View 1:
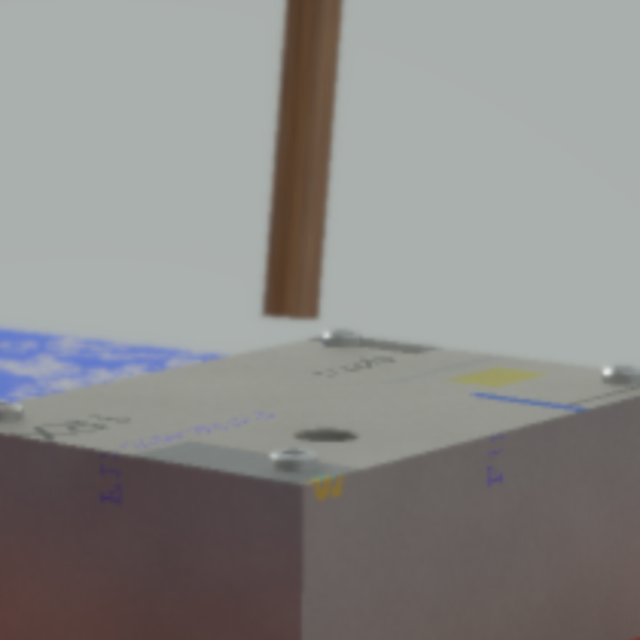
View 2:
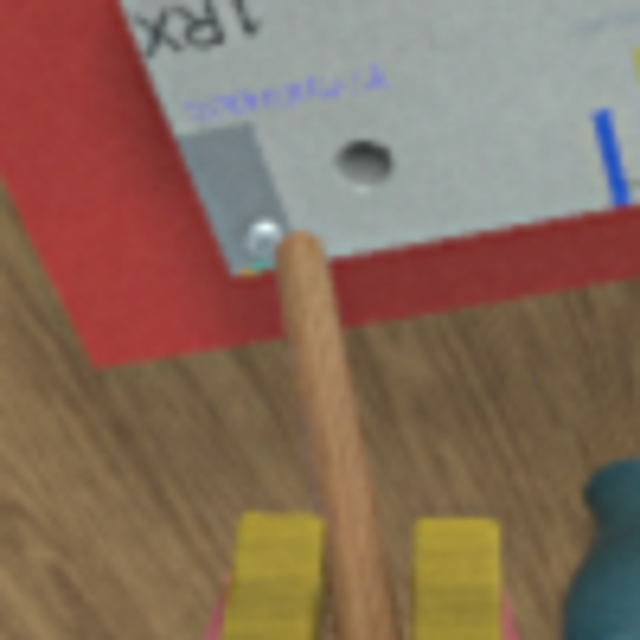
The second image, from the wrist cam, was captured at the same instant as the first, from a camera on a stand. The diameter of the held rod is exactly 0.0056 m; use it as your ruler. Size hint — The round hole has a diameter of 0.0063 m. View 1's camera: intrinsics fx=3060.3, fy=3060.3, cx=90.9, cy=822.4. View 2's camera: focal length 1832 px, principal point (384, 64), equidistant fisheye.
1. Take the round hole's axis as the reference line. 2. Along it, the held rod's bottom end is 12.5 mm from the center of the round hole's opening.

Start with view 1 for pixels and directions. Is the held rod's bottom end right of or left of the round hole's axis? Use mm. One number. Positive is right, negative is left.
-3.7
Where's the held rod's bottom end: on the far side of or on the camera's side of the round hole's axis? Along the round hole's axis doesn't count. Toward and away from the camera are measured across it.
Camera's side
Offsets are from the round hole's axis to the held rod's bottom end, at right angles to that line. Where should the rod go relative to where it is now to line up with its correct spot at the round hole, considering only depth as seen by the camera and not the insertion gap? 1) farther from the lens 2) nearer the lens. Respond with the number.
1
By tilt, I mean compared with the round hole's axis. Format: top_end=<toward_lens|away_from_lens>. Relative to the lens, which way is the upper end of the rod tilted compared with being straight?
top_end=away_from_lens
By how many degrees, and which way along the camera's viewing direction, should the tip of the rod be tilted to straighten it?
11.2° away from the camera
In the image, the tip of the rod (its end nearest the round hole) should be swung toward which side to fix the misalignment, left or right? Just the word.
right
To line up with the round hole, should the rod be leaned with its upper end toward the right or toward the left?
Its upper end should be leaned toward the left.
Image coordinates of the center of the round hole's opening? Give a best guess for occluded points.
(326, 435)
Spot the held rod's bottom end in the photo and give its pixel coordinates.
(290, 318)
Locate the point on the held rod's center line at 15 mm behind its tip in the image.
(302, 158)
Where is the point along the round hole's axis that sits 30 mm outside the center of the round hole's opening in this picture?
(331, 125)
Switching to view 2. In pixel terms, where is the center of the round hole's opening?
(364, 165)
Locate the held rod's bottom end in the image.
(299, 253)
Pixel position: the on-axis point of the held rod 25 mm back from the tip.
(325, 397)
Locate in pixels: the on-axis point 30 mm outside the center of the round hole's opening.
(351, 352)
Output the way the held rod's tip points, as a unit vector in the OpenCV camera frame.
[-0.14, -0.47, 0.87]
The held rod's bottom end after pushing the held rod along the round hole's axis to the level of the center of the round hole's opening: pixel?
(306, 180)
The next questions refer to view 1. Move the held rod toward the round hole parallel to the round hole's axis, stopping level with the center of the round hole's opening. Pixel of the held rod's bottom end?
(288, 447)
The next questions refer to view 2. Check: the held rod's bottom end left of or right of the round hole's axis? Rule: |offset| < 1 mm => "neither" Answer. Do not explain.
Left
